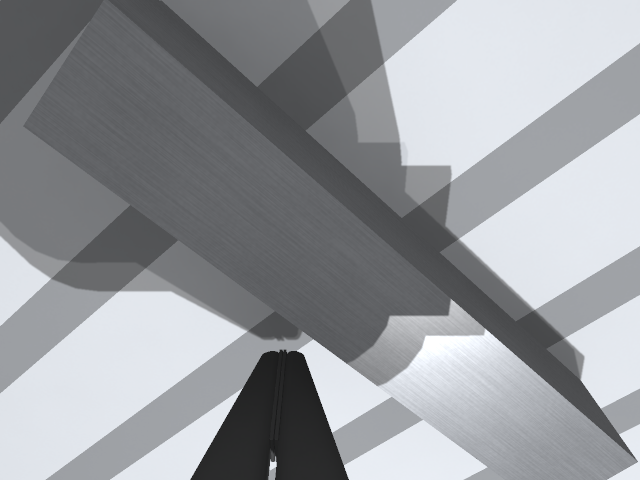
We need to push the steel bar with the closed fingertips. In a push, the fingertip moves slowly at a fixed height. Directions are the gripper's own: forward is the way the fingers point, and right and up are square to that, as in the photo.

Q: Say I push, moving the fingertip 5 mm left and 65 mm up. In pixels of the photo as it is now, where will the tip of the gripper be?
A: (250, 123)

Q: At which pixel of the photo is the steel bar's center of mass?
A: (380, 288)

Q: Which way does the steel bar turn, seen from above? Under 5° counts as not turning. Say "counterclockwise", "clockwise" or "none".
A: clockwise
